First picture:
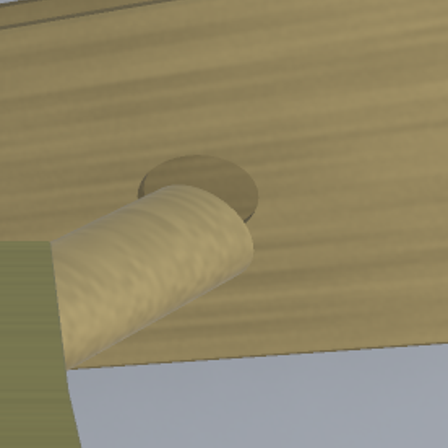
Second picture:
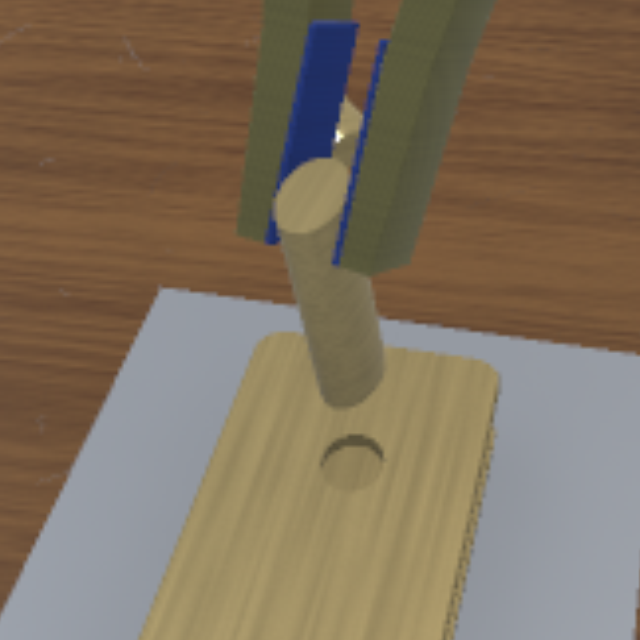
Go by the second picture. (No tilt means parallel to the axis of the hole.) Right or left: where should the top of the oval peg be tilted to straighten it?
right
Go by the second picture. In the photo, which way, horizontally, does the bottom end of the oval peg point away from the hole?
Right
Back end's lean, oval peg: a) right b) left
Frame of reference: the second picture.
b
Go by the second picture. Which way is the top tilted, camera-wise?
Toward the camera.
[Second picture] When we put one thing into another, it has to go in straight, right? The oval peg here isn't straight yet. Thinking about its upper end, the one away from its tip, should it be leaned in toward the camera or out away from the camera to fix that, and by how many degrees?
Out away from the camera, 19.5 degrees.
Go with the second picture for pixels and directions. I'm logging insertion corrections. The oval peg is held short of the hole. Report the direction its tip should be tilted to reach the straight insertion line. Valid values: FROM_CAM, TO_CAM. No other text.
TO_CAM
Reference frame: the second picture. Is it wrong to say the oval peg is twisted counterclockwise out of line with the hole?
Yes
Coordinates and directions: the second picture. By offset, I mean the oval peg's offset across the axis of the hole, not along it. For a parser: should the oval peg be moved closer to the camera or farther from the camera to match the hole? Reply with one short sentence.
It should be moved closer to the camera.
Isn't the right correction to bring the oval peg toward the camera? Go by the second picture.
Yes
